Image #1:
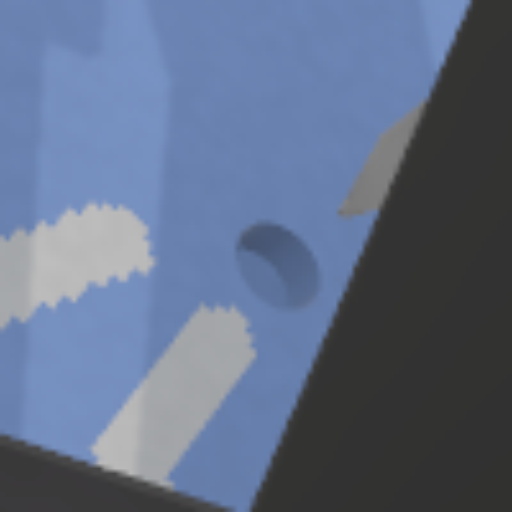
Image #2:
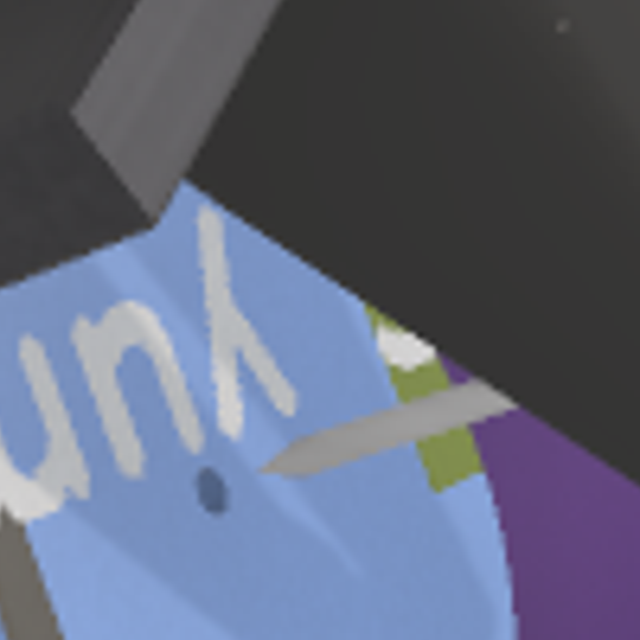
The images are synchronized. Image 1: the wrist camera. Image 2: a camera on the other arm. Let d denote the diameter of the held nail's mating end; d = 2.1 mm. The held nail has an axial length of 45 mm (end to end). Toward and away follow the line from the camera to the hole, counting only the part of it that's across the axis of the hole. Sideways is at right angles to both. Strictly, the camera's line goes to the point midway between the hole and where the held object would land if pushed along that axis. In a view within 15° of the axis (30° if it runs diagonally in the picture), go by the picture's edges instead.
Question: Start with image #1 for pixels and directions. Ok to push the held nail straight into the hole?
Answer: Yes. It's lined up and straight, so guide it straight in.
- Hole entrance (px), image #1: (278, 266)
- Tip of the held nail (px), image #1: (343, 213)
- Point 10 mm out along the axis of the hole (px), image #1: (485, 101)
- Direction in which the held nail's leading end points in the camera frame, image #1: [-0.67, 0.47, 0.57]
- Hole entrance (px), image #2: (212, 491)
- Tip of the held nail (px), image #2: (259, 471)
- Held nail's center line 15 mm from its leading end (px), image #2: (478, 399)
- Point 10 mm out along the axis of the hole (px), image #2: (352, 445)
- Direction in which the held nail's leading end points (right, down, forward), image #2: [-0.72, 0.34, 0.60]
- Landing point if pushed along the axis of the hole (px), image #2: (211, 487)
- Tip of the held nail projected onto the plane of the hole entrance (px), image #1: (273, 269)
